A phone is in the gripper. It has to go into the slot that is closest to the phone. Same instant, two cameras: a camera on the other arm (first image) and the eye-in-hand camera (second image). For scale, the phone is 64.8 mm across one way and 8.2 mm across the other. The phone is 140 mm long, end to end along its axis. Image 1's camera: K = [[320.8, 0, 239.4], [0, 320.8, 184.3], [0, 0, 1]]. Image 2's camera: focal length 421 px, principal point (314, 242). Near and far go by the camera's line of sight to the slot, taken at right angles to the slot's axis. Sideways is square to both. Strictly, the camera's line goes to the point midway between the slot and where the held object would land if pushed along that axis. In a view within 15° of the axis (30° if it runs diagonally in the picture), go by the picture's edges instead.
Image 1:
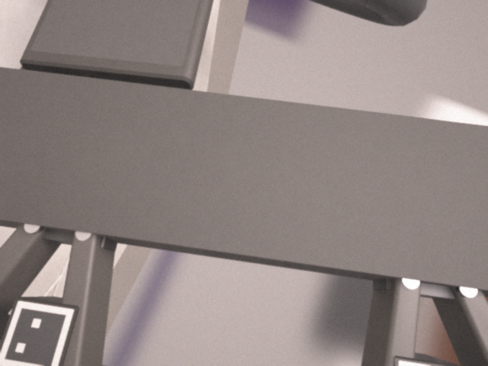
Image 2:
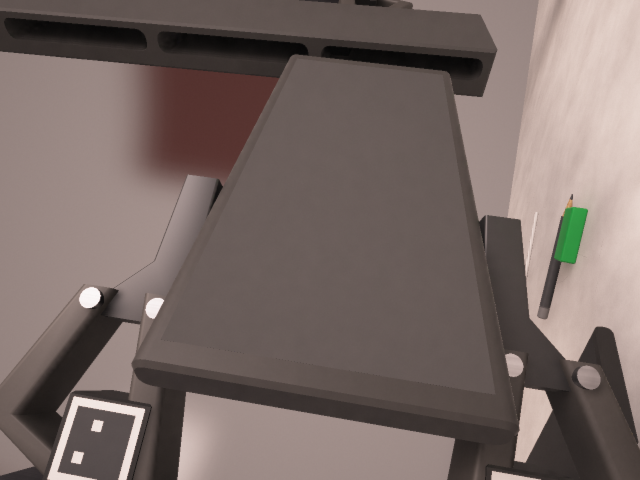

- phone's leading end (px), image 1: (105, 77)
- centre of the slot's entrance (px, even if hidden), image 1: (64, 86)
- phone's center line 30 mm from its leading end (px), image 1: (127, 15)
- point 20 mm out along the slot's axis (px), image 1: (81, 41)
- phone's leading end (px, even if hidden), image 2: (368, 72)
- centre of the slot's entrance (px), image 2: (399, 63)
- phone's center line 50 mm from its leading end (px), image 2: (358, 134)
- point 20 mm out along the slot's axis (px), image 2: (399, 82)
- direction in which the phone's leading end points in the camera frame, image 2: [0.15, -0.68, 0.71]
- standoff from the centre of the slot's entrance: 7.0 mm
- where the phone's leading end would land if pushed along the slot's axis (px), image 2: (369, 65)
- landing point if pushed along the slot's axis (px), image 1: (100, 93)
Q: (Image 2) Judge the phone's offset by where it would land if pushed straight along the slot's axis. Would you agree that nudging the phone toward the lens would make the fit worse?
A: No
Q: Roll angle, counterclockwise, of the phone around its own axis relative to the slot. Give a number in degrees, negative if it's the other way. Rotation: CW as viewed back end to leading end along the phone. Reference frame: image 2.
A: -1
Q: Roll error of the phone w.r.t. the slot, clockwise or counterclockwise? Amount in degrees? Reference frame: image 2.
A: clockwise, 1°
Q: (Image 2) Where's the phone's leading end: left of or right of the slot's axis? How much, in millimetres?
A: left, 12.4 mm
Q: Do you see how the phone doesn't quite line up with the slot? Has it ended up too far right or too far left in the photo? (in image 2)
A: It's ended up too far left.
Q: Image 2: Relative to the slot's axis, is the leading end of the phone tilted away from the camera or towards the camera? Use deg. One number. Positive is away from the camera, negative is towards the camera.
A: -1
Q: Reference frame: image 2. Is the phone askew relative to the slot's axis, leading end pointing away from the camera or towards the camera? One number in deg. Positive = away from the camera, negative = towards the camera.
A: -1
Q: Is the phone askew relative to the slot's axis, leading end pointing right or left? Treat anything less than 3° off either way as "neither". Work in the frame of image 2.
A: neither
